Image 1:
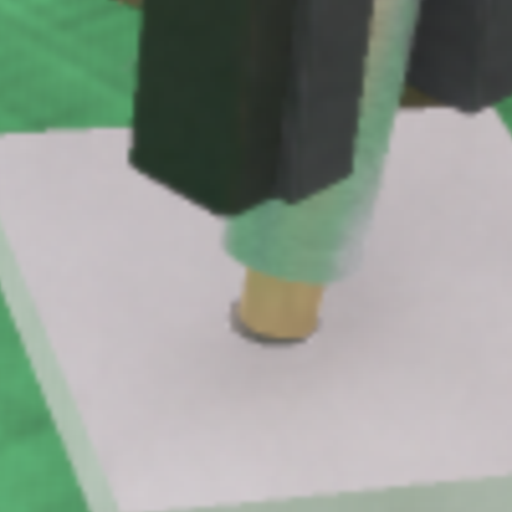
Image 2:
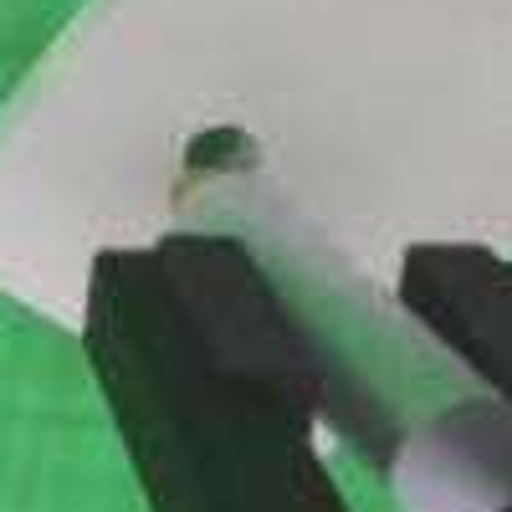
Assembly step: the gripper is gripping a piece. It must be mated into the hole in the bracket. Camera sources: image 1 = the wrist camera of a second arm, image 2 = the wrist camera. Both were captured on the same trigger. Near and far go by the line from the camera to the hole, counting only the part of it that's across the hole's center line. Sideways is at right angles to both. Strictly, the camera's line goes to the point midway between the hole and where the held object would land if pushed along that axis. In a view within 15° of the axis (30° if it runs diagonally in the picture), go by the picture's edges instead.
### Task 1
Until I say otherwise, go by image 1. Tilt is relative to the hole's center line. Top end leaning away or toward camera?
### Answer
away
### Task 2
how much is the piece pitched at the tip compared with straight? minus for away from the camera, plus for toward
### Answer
+8°
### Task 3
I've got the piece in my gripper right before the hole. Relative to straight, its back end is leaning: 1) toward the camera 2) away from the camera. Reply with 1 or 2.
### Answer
2
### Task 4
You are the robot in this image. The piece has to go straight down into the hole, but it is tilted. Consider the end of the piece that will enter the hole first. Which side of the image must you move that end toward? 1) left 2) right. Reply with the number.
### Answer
2
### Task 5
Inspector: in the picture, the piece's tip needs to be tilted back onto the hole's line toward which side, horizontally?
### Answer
Right
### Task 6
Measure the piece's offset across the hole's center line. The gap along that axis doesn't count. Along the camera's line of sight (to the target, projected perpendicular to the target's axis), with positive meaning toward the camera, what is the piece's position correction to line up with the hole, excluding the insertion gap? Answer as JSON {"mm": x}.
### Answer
{"mm": -3.4}
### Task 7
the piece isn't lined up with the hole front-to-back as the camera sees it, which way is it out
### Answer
forward, toward the camera
